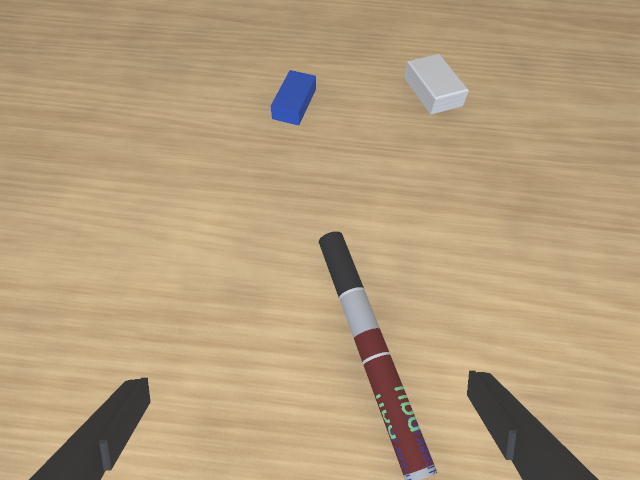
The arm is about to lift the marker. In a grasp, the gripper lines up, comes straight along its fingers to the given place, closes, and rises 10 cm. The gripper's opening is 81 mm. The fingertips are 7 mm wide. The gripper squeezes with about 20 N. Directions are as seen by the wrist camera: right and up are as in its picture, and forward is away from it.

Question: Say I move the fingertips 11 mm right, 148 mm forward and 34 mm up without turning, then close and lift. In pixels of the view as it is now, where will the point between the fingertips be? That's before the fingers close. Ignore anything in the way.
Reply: (333, 245)

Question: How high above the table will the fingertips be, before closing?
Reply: 17 mm

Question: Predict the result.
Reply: It slips out as the fingers close.
